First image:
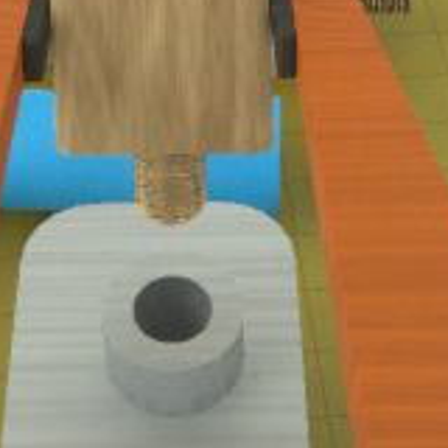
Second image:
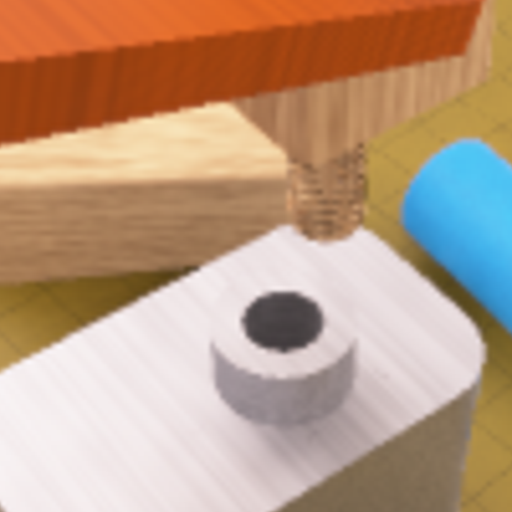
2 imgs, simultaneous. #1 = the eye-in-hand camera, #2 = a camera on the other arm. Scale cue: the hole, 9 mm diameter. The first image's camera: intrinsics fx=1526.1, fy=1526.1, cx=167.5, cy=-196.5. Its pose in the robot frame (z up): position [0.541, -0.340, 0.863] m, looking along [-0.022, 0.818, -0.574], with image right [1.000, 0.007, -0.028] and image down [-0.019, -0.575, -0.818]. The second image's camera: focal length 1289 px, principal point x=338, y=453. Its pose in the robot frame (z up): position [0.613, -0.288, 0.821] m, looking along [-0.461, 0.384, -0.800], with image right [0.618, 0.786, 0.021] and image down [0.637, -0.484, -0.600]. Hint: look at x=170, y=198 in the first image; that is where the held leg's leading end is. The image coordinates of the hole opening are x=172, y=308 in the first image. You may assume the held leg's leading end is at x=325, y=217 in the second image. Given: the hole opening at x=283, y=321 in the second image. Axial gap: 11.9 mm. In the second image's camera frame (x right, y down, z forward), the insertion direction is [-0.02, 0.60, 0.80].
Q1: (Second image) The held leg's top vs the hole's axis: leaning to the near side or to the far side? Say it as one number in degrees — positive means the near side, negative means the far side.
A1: 0
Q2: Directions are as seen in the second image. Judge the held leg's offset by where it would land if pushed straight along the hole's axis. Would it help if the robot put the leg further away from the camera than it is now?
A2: No
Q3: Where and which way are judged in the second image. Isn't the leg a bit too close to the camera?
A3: No
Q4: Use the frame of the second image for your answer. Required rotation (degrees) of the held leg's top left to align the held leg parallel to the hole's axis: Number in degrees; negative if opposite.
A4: 0
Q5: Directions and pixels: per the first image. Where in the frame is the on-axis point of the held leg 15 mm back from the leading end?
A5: x=166, y=103
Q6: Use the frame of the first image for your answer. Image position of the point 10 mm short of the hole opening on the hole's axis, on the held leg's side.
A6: x=170, y=251
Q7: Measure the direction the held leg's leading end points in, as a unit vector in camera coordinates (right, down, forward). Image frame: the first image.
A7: [0.03, 0.82, 0.57]
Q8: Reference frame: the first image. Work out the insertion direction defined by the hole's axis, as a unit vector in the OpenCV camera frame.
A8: [0.03, 0.82, 0.57]
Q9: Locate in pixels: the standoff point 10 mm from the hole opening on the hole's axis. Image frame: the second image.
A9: x=281, y=254
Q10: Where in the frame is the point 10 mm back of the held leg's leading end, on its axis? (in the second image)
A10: x=327, y=140
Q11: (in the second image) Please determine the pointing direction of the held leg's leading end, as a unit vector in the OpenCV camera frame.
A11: [-0.02, 0.60, 0.80]
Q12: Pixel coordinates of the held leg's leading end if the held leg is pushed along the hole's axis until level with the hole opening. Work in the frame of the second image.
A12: x=324, y=298
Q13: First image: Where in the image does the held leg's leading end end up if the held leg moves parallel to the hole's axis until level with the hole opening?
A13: x=173, y=268
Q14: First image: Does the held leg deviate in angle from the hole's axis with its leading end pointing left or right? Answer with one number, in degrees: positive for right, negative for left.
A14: 0
